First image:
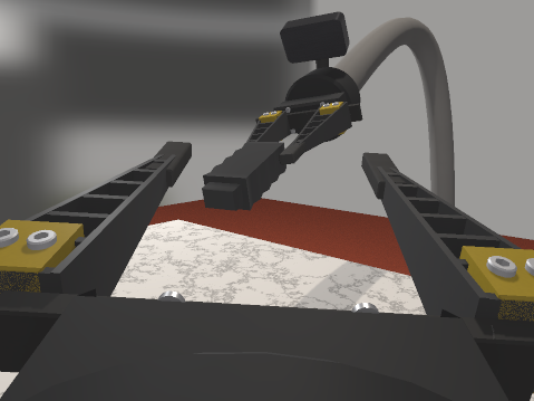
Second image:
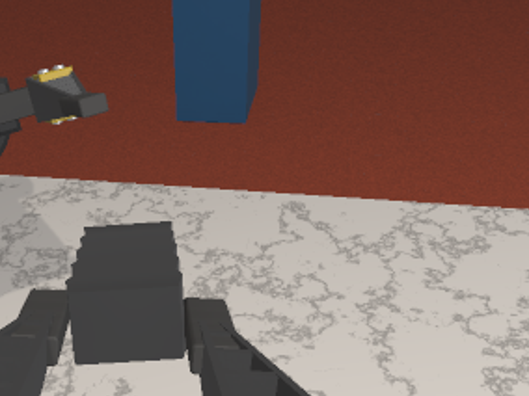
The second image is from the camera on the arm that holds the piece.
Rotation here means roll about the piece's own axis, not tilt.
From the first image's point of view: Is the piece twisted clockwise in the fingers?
Yes
